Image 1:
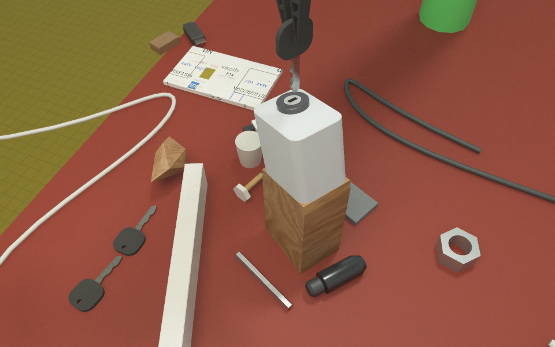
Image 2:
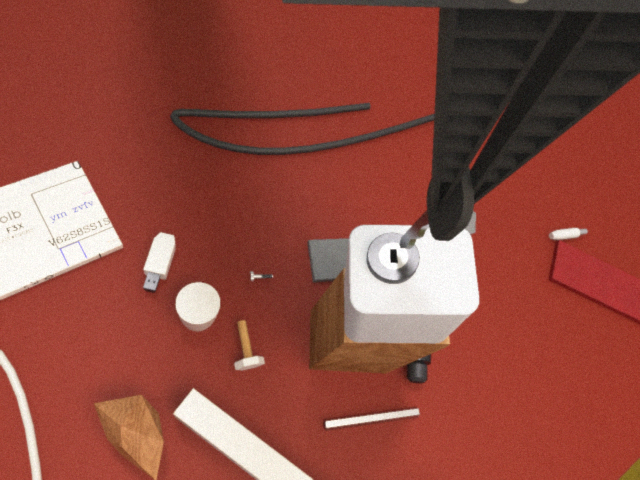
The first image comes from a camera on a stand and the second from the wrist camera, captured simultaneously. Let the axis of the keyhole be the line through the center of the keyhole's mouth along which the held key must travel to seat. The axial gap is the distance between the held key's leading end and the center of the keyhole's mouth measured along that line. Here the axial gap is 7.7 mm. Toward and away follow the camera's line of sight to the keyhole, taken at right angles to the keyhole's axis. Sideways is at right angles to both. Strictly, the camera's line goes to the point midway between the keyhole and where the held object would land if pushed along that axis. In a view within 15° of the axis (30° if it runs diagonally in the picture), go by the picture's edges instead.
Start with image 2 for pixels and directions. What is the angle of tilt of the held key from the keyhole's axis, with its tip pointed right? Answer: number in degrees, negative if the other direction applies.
-12.3
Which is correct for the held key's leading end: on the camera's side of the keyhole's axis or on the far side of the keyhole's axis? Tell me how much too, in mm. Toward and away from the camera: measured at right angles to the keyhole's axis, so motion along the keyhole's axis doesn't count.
Far side, 2.0 mm
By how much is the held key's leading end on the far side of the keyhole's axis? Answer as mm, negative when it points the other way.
2.0
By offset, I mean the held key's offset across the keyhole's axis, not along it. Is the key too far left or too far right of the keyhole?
right
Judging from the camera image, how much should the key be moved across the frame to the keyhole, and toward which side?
2.2 mm toward the left
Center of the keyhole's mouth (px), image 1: (292, 99)
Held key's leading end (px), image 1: (294, 91)
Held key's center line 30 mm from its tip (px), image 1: (294, 55)
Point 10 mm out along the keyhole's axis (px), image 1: (290, 87)
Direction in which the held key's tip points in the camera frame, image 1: [0.03, 0.61, 0.79]
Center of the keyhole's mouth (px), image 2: (393, 255)
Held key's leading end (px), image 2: (402, 246)
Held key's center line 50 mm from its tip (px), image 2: (457, 191)
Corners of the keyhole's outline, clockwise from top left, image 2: (389, 248), (397, 248), (397, 263), (389, 263)
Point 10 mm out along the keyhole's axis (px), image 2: (396, 246)
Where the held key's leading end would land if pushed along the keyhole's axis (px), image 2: (399, 253)
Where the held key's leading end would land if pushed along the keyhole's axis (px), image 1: (295, 100)
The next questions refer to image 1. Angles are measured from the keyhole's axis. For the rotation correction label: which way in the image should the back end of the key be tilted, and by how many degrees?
Left, 5.7°
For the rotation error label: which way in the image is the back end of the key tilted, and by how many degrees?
Right, 5.7°
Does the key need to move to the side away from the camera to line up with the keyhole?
Yes
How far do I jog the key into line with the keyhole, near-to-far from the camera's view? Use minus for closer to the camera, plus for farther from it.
+1.8 mm
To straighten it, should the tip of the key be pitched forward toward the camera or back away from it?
The tip should be pitched forward toward the camera.
